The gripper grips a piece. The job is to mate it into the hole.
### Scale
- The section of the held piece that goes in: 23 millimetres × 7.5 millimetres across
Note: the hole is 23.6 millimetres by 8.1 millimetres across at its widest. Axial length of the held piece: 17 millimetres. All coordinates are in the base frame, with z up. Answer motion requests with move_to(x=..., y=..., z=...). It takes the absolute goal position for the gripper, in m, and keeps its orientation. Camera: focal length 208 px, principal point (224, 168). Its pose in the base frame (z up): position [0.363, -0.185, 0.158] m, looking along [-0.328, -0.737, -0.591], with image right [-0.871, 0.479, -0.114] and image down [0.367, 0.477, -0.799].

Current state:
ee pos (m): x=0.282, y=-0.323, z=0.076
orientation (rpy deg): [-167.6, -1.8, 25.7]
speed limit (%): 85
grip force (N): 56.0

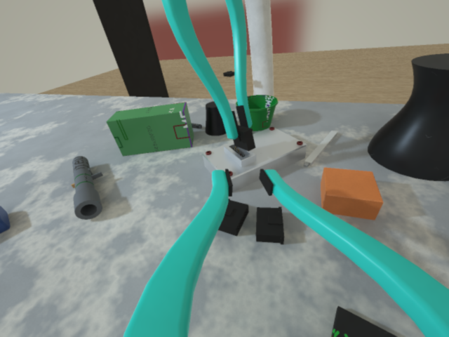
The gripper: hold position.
move_to(x=0.282, y=-0.323, z=0.076)
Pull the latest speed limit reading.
85%
